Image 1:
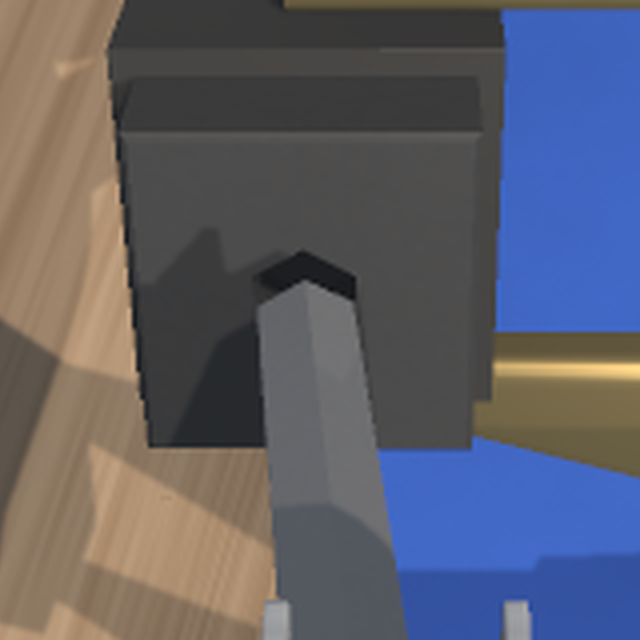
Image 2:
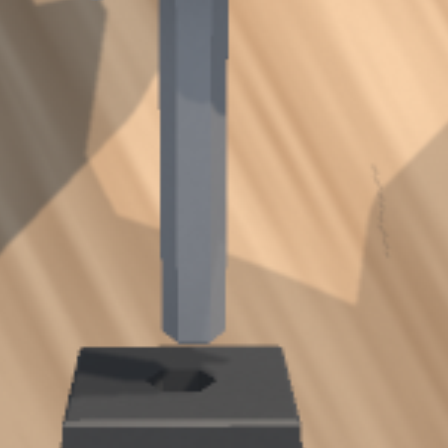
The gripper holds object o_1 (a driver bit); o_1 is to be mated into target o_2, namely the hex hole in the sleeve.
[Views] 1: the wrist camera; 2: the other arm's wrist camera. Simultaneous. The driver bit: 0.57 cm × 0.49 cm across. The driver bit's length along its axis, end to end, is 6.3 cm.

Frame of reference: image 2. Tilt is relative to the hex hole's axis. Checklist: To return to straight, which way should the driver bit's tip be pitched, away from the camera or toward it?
The tip should be pitched 6° toward the camera.
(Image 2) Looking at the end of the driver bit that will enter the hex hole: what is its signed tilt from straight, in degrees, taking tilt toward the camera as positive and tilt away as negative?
-6°
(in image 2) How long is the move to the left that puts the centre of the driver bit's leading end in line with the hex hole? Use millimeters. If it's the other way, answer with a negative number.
+1
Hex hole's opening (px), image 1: x=304, y=302
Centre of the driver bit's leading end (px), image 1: x=305, y=325
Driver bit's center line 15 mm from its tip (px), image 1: x=324, y=489
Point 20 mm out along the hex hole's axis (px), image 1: x=285, y=519
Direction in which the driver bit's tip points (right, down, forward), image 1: [-0.08, -0.57, 0.82]
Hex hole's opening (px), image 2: x=181, y=380
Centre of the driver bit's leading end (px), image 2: x=193, y=334
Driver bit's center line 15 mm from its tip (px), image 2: x=193, y=173
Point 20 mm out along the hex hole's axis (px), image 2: x=179, y=161
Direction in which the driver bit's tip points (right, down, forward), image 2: [0.01, 0.95, 0.30]
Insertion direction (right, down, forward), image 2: [0.01, 0.98, 0.20]
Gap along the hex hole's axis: 4 mm
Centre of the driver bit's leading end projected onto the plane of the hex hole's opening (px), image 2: x=193, y=381
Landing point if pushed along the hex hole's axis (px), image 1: x=309, y=284
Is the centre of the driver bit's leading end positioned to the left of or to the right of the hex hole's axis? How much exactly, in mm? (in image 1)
0 mm
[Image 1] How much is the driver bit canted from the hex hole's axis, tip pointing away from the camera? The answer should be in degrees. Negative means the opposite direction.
+1
